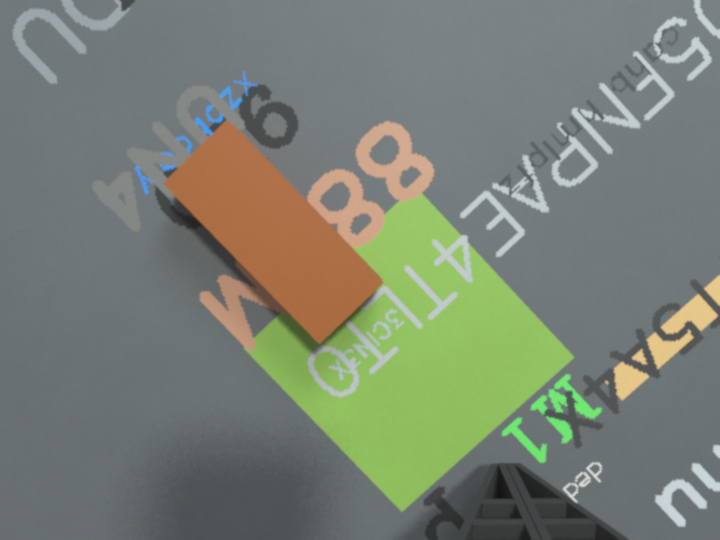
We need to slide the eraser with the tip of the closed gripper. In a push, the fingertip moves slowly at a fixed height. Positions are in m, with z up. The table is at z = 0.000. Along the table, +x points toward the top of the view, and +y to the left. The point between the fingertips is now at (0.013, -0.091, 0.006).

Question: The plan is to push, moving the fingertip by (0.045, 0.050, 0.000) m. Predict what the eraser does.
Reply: It slides, and turns clockwise by about 15° (seen from above).

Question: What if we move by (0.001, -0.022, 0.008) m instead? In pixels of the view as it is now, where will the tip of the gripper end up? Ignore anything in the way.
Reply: (614, 506)

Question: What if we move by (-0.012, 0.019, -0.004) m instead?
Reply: (421, 529)
